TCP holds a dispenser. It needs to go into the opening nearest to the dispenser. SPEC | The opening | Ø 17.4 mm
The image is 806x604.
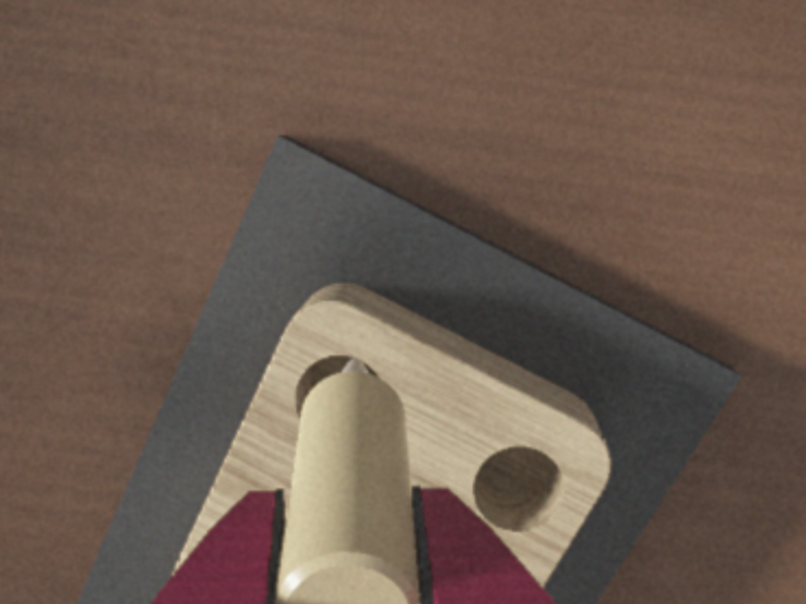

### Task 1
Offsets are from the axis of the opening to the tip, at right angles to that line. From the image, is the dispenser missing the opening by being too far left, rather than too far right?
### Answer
No
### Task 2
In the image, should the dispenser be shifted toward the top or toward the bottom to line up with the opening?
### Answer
Toward the bottom
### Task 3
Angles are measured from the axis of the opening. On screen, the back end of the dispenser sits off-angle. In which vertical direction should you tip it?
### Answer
Up
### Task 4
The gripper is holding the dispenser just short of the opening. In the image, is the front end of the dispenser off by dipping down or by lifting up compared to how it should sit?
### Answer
up
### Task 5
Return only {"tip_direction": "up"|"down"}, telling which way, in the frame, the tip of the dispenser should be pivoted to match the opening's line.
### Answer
{"tip_direction": "down"}
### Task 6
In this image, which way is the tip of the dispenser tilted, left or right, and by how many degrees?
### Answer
Left, 5 degrees
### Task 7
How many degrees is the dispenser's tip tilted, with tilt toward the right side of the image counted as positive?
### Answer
-5°
